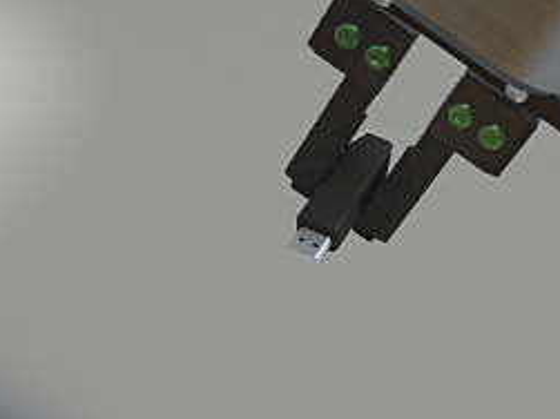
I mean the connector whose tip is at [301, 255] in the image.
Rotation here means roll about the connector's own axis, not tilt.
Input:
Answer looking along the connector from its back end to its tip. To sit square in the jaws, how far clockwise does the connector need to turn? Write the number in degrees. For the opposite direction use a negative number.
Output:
-20
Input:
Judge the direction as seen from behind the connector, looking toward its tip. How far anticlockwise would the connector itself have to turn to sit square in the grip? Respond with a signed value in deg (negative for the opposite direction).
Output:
20
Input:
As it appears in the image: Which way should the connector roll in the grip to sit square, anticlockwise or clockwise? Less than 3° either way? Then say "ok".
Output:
clockwise
